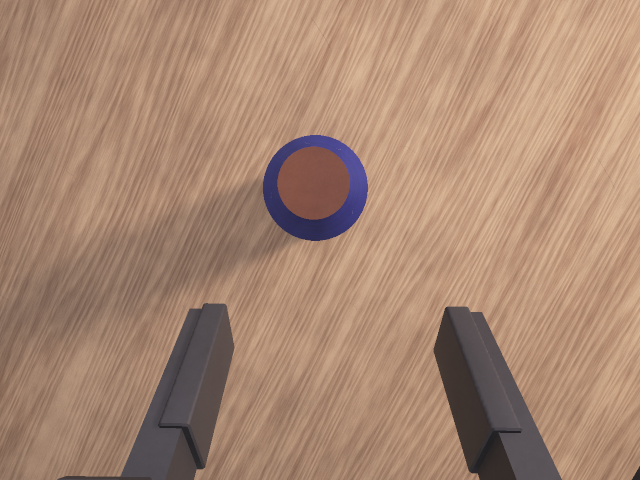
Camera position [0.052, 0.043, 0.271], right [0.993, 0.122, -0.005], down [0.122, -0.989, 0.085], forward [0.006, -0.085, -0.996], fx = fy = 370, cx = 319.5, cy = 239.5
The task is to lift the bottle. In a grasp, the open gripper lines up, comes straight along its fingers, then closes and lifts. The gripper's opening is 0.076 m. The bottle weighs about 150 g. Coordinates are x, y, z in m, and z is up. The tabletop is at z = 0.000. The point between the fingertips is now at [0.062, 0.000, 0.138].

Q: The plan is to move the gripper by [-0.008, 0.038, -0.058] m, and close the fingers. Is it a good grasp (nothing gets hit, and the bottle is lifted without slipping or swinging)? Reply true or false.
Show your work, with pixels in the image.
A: Open fingertips: [251, 217] and [398, 218]
Their height above the table: 0.080 m
Way in: clear.
The fingers overlap it by 0.020 m from their tips.
Width at the pads: 0.049 m
Once gripped, the pads press on it about 10° from head-on.
Weight: about 150 g
Center of mass: [316, 191]
The pads can hold that.
Answer: true

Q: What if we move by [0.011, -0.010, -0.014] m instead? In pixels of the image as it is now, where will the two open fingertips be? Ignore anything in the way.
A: [263, 343] and [449, 346]

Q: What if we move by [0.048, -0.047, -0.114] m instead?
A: [334, 348] and [445, 350]

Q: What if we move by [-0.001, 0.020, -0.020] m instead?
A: [246, 264] and [429, 266]

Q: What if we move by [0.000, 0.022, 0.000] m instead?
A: [237, 267] and [447, 270]
